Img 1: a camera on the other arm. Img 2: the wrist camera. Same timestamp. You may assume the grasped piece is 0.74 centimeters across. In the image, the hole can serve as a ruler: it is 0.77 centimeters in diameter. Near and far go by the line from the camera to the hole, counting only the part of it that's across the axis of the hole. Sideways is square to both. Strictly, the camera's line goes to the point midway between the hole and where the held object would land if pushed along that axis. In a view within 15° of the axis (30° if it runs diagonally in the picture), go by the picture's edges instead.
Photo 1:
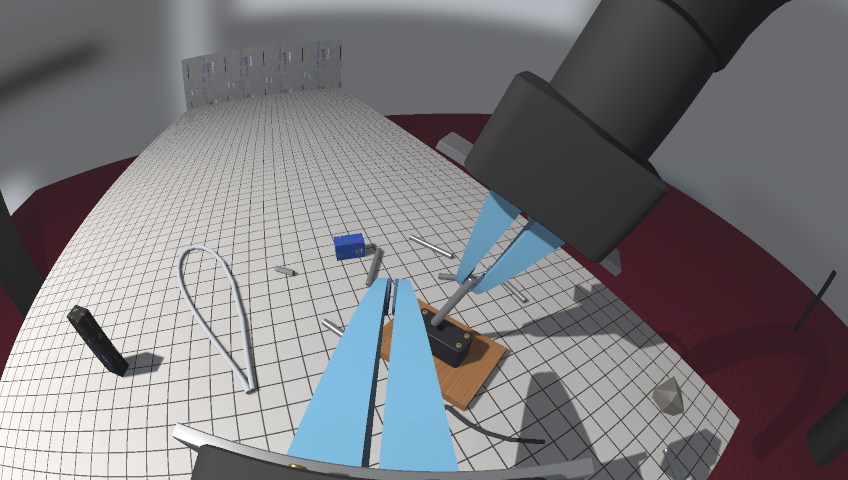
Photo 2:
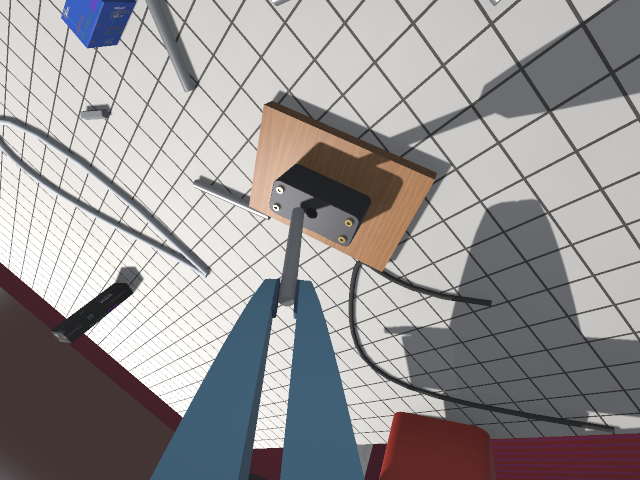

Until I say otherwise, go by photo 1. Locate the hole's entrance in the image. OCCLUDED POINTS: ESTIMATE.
x=441, y=328
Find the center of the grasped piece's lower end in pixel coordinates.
x=434, y=322
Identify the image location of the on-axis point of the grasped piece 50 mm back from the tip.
x=461, y=292
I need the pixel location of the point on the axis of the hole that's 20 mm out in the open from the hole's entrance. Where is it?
x=444, y=312
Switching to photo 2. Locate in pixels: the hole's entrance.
x=311, y=213
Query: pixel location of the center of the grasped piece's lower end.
x=298, y=212
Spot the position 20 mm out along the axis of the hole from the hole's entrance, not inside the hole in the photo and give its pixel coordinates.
x=296, y=230
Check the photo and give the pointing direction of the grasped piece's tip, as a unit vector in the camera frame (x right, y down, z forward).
[0.02, -0.62, 0.78]
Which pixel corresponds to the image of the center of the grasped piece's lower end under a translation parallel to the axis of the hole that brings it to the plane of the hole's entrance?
x=300, y=209
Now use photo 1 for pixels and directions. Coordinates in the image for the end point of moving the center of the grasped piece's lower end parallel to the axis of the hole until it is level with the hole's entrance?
x=434, y=325
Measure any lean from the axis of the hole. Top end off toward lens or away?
toward
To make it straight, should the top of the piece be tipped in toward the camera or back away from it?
It should be tipped 7 degrees back away from the camera.
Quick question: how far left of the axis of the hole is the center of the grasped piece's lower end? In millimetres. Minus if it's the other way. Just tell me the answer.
7
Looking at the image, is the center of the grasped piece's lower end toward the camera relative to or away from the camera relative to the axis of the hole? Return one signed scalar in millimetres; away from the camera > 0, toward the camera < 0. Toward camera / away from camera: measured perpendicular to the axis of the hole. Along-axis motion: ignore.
2
